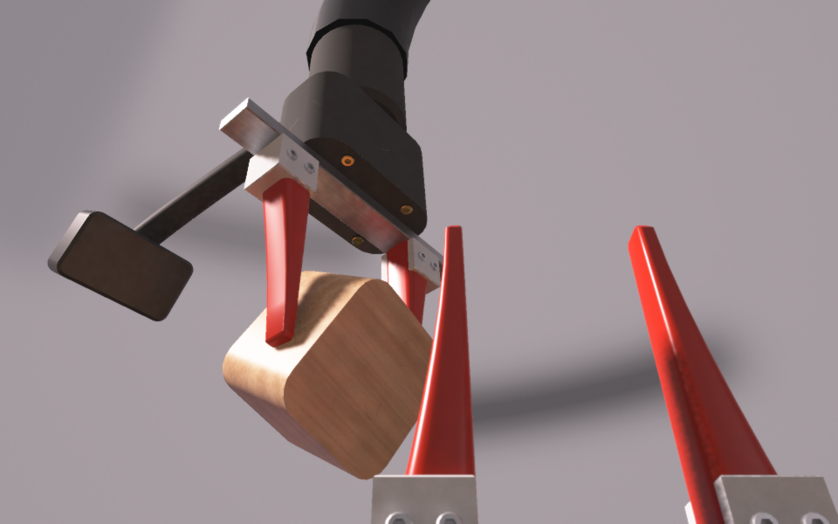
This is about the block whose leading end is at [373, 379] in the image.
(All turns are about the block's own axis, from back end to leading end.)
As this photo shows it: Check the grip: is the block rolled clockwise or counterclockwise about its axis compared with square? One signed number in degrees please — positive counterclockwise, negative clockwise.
-15
